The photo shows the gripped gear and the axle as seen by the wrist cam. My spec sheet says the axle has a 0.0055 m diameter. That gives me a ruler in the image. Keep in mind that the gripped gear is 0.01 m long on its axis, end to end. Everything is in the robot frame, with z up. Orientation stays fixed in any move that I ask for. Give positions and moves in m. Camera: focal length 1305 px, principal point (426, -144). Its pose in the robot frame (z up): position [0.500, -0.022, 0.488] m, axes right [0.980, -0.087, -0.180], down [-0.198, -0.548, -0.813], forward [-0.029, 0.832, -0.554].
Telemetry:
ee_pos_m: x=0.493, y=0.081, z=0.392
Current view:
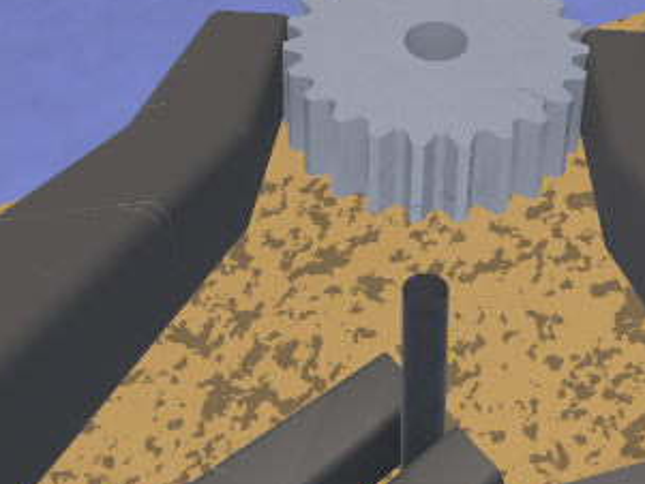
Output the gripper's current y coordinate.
0.081 m
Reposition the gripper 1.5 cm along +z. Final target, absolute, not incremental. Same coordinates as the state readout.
x=0.493, y=0.081, z=0.407
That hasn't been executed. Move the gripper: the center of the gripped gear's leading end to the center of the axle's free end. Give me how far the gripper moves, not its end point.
x=-0.006, y=-0.003, z=-0.025
